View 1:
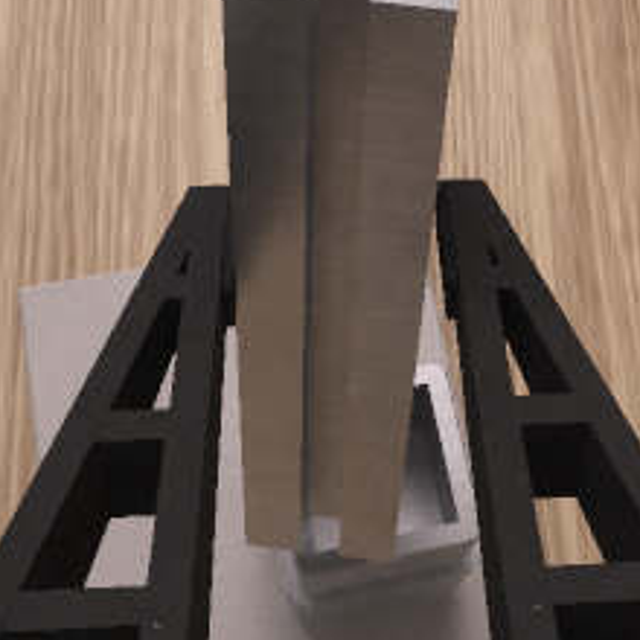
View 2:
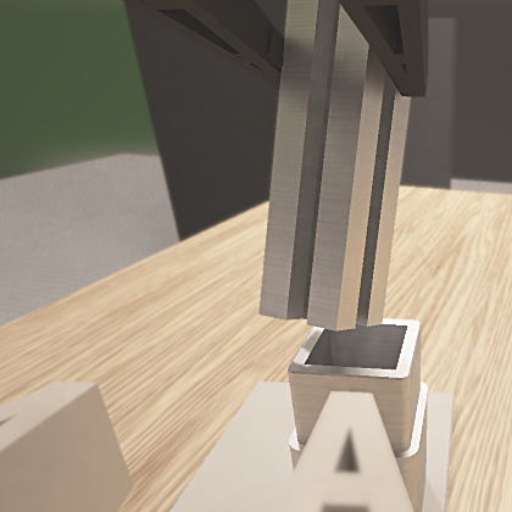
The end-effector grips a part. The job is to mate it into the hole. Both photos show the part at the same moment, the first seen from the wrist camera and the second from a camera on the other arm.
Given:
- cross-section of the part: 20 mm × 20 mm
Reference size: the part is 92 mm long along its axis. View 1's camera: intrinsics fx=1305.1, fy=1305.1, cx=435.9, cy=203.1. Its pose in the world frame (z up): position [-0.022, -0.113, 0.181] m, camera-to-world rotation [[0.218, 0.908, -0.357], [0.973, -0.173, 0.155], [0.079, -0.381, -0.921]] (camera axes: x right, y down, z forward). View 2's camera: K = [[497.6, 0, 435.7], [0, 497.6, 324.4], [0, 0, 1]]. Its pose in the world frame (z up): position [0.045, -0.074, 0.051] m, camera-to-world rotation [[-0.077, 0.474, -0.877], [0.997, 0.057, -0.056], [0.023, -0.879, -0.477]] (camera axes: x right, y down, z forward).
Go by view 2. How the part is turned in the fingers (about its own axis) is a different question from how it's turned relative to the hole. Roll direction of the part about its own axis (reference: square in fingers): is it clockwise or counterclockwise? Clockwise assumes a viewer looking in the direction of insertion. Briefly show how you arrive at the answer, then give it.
Across its leading end, its midline runs from (288, 312) to (361, 327)
Square in the fingers, that would run from (284, 312) to (364, 326)
So it's rolled about 9° clockwise
Final answer: Clockwise
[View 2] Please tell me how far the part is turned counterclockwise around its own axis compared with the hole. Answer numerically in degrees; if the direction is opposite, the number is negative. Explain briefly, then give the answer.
Across its leading end, its midline runs from (288, 312) to (361, 327)
Matched to the hole, that would run from (280, 313) to (366, 325)
So it's rolled about 19° clockwise
Final answer: -19
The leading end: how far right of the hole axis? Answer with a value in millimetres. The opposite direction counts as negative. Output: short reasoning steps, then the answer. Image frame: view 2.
Leading end at (323, 319), hole at (359, 343)
Gap along the axis ≈ 7.9 mm
Pushed straight in, it lands at (326, 349)
Its miss has a component of 33.7 px left
Scale that way ≈ 4.23 px/mm
Offset = 33.7 / 4.23 = 8.0 mm
Final answer: -8.0
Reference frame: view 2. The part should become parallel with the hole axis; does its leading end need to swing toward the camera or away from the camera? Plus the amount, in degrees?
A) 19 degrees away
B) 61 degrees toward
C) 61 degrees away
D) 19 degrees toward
A
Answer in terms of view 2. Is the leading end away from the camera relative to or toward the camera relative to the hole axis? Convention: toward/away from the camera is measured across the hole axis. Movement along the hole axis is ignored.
Toward
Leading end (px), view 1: (329, 489)
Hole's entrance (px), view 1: (373, 465)
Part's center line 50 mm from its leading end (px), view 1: (340, 248)
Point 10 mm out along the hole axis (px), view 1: (376, 451)
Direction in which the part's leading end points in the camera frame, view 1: [-0.08, 0.70, 0.71]
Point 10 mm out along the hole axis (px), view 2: (357, 306)
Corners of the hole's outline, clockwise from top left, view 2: (328, 320), (408, 325), (396, 370), (303, 364)
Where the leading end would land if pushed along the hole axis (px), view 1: (329, 499)
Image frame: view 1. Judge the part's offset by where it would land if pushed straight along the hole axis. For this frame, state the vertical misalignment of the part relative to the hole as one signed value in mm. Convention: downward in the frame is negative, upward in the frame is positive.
-5.0 mm
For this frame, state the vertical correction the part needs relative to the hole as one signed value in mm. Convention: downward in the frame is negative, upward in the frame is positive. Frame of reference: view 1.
+5.0 mm
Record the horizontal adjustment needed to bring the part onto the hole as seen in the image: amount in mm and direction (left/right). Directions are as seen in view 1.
6.3 mm right
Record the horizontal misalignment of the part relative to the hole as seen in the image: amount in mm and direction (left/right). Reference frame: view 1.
6.3 mm left
